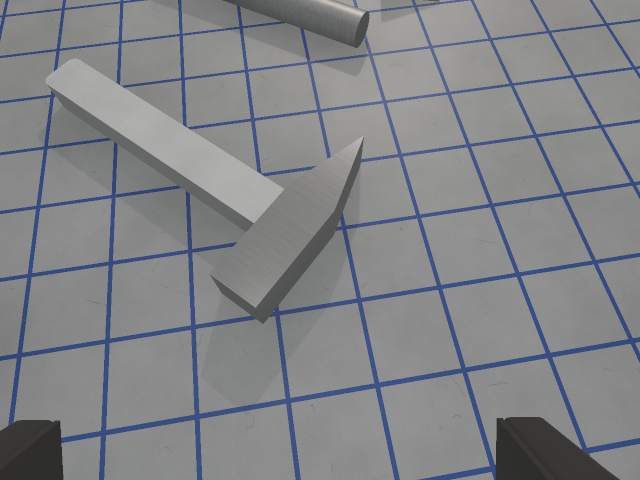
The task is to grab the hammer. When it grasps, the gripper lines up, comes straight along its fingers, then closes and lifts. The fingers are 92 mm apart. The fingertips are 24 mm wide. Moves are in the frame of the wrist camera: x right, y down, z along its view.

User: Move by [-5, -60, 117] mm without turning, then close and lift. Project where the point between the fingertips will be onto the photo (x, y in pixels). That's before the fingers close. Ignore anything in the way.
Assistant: [290, 218]

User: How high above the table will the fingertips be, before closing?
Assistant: 17 mm

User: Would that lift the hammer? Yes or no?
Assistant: No

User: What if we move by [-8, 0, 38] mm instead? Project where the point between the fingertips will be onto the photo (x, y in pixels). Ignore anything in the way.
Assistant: [265, 406]

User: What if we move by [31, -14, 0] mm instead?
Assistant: [424, 409]

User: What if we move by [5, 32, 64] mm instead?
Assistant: [310, 468]
